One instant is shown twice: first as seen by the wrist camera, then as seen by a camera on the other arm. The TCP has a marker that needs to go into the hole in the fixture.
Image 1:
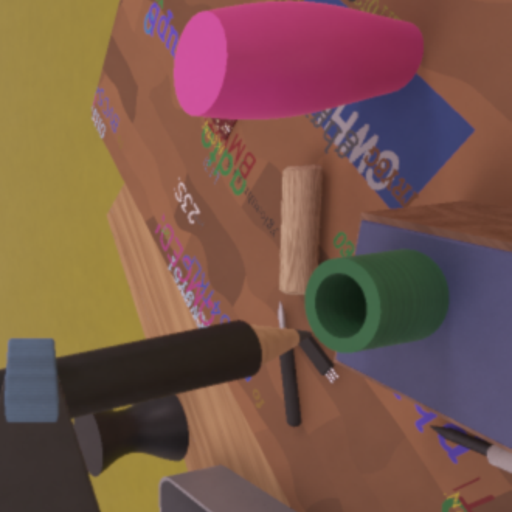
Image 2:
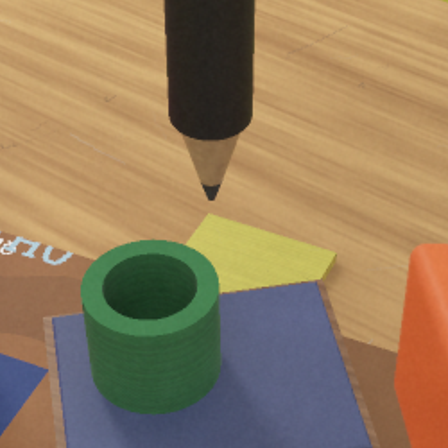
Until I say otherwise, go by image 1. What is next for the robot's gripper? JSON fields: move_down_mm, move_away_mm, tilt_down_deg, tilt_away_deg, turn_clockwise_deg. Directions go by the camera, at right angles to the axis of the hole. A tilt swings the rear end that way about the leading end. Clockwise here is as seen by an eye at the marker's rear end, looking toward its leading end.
{"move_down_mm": -7.5, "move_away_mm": 13.5, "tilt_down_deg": -2, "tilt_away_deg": -1, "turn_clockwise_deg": 0}
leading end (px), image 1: (309, 333)
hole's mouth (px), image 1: (339, 305)
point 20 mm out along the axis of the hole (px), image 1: (290, 313)
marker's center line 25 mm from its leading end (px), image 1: (240, 349)
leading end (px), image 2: (211, 198)
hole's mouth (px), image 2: (149, 286)
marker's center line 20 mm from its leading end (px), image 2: (210, 128)
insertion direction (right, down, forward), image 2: [0.01, 0.70, 0.71]
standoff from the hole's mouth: 25.5 mm
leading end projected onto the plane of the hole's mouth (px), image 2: (213, 279)
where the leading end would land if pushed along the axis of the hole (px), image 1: (375, 322)
